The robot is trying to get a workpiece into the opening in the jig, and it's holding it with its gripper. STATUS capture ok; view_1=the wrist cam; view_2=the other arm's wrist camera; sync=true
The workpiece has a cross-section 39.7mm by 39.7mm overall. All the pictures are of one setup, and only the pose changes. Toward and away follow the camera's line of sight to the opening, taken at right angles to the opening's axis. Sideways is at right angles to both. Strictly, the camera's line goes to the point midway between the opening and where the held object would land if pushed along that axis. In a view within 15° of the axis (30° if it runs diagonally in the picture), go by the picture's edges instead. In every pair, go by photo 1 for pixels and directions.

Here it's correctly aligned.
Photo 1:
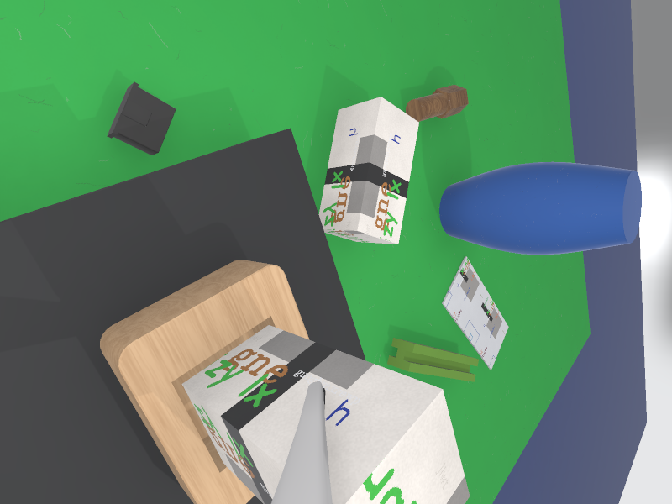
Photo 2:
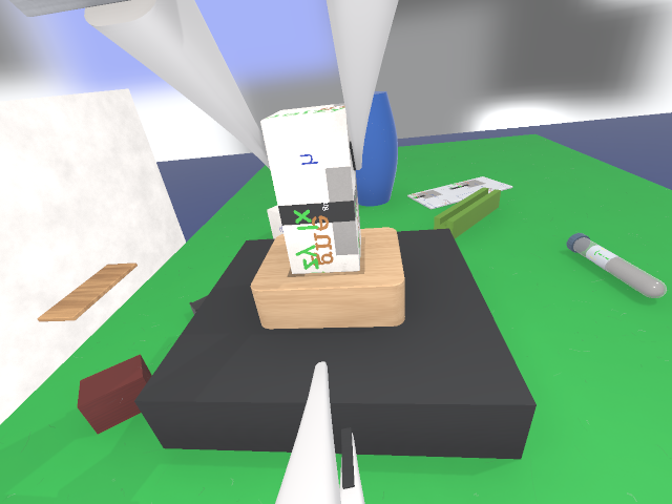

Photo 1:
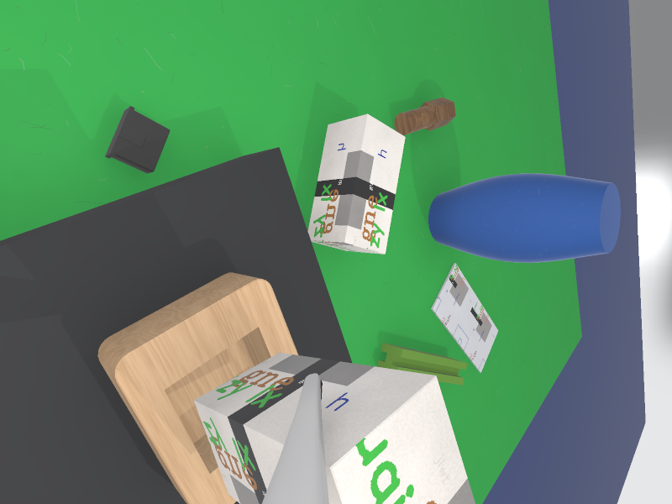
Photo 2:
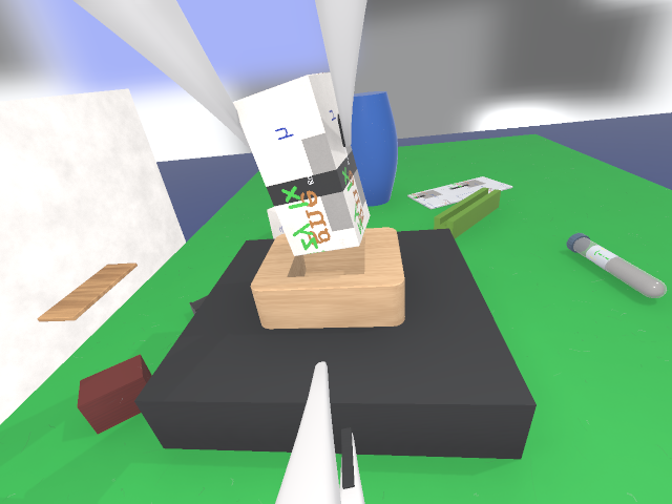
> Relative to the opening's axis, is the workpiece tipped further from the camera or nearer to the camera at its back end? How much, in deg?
9.3° nearer

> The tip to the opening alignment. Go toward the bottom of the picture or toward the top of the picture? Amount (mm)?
1.9 mm up

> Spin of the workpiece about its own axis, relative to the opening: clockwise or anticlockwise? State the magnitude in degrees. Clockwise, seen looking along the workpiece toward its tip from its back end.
8.4° clockwise

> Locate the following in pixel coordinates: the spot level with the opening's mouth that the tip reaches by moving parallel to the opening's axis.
[238, 406]

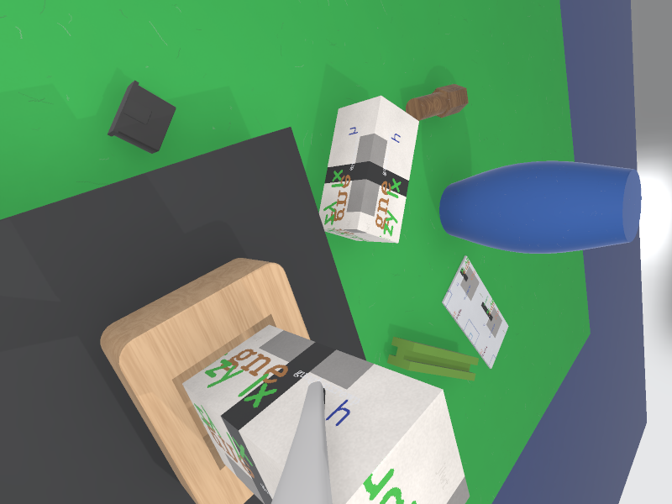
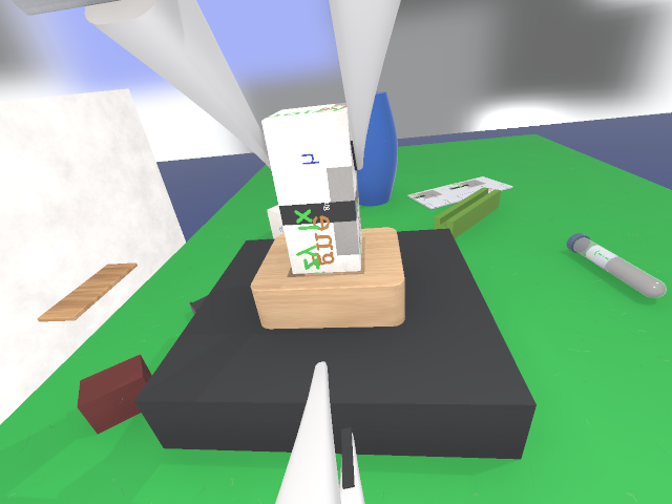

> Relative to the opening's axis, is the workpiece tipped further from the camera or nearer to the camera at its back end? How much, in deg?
0.0°

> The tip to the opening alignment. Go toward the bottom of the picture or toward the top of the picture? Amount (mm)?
0.7 mm up

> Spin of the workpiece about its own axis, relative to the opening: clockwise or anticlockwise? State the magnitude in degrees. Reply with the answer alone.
0.0°

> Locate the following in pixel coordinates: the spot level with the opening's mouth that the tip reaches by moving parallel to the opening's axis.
[246, 391]

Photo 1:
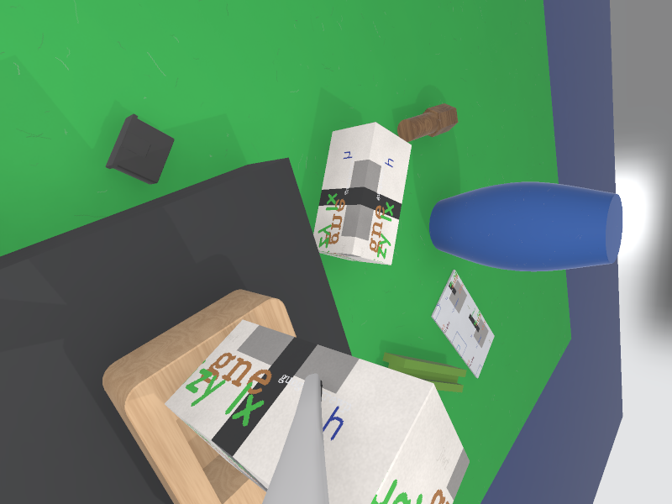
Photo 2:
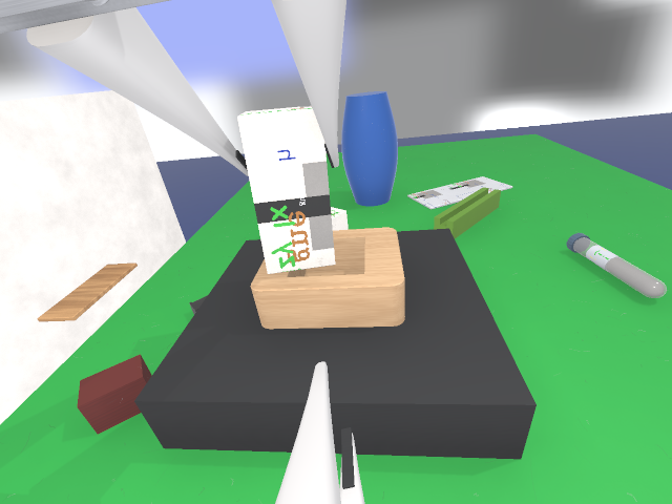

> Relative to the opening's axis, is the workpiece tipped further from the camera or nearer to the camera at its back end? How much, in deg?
2.7° further

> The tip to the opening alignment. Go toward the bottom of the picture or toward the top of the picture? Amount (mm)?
7.7 mm down

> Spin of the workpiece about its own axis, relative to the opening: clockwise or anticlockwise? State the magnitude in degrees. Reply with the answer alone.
14.3° anticlockwise

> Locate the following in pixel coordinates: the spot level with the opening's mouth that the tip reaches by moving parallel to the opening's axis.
[232, 388]

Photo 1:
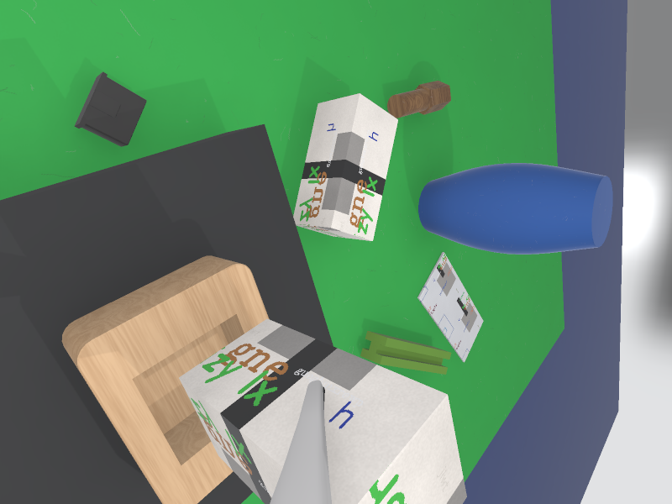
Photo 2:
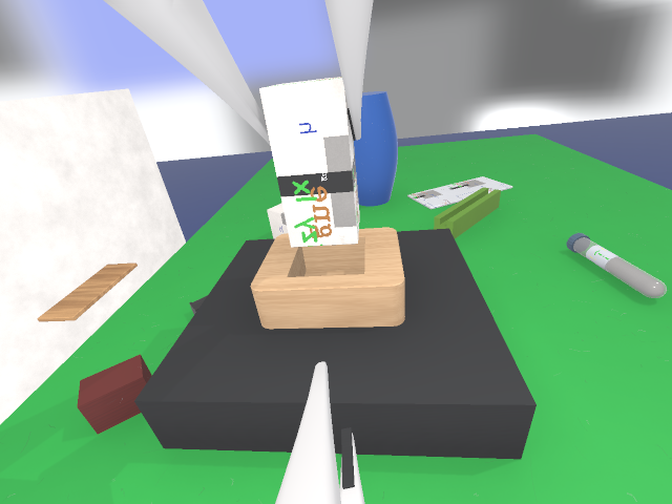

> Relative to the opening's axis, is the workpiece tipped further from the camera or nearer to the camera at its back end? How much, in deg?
0.0°

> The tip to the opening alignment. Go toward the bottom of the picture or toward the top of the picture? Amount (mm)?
8.2 mm down

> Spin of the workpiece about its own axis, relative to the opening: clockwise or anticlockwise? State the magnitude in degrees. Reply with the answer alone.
0.0°

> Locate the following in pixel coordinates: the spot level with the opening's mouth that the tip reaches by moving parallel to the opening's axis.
[227, 374]

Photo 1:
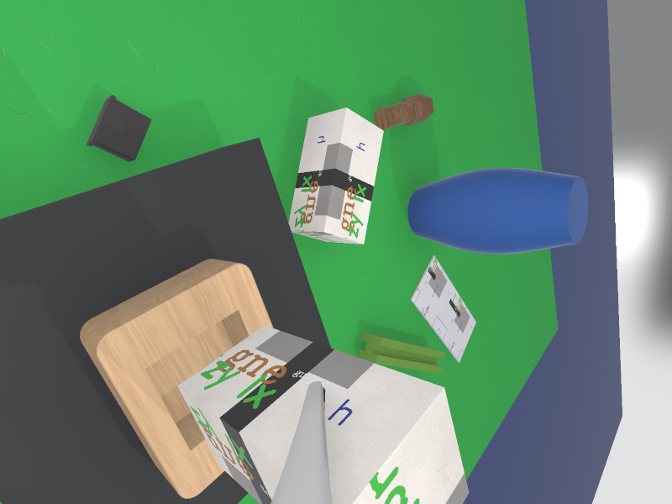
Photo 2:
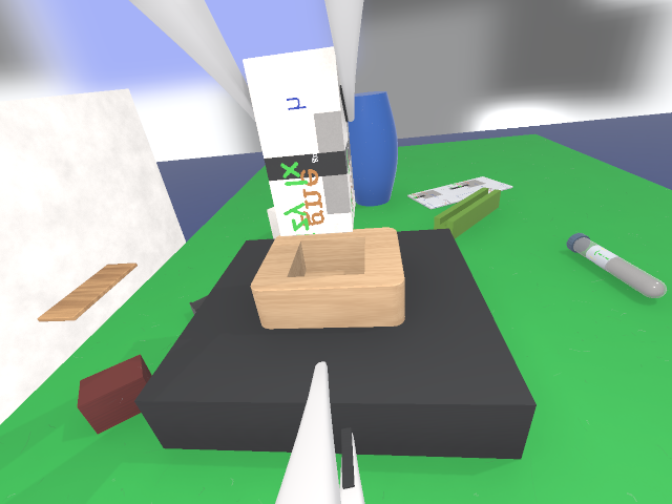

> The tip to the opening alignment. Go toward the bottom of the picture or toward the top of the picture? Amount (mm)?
0.7 mm down

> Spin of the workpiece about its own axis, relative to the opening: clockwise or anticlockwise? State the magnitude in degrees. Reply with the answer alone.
0.0°

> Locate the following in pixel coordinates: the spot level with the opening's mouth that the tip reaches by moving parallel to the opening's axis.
[213, 374]
